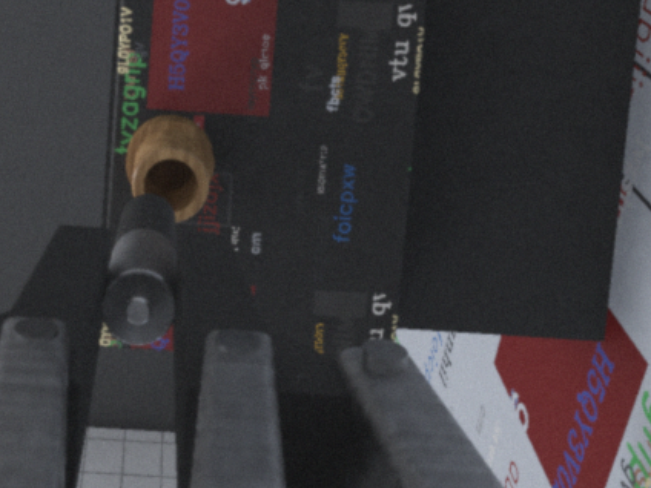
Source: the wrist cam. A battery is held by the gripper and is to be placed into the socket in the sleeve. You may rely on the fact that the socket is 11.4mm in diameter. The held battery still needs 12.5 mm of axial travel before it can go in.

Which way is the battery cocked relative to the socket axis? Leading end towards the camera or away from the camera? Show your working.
If it were straight, the battery would be seen about 20° from end-on
It's seen about 16° from end-on
Its rear end leans 20 - 16 = 4° towards the camera, so its leading end points away from the camera
So: away

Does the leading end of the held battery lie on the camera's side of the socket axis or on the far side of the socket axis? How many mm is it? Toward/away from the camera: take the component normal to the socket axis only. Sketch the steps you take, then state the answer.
Leading end at (148, 220), socket at (170, 185)
Gap along the axis ≈ 12.5 mm
Pushed straight in, it lands at (149, 199)
Its miss has a component of 14.0 px away from the camera
Scale that way ≈ 4.73 px/mm
Offset = 14.0 / 4.73 = 3.0 mm
So: far side, 3.0 mm

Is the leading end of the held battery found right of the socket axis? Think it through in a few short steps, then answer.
Leading end at (148, 220), socket at (170, 185)
Gap along the axis ≈ 12.5 mm
Pushed straight in, it lands at (149, 199)
Its miss has a component of 20.7 px left
Scale that way ≈ 4.83 px/mm
Offset = 20.7 / 4.83 = 4.3 mm
So: no
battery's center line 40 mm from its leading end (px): (139, 297)
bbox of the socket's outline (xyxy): [143, 158, 197, 212]
